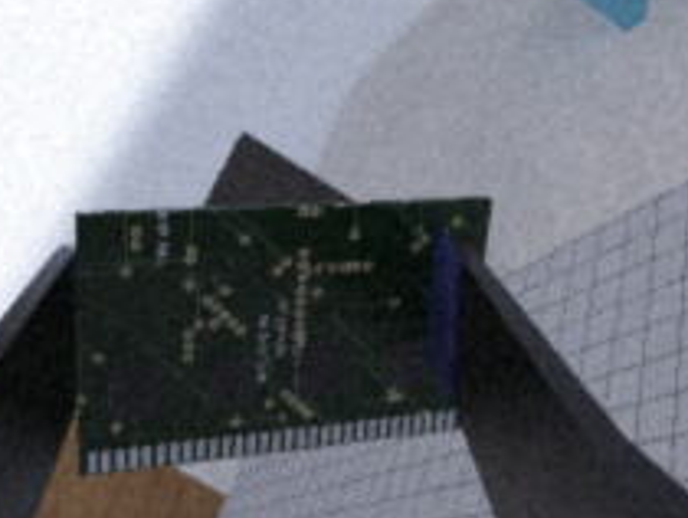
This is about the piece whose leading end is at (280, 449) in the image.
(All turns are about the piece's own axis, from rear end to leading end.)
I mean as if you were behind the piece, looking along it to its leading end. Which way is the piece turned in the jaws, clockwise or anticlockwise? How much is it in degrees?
anticlockwise, 15.8 degrees

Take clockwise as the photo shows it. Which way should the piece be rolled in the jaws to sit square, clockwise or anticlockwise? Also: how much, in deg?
clockwise, 15.8 degrees

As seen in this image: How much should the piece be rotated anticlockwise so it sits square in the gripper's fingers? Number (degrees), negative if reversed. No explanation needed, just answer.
-15.8

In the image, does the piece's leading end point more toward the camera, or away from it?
away

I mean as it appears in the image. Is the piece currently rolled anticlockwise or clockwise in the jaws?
anticlockwise
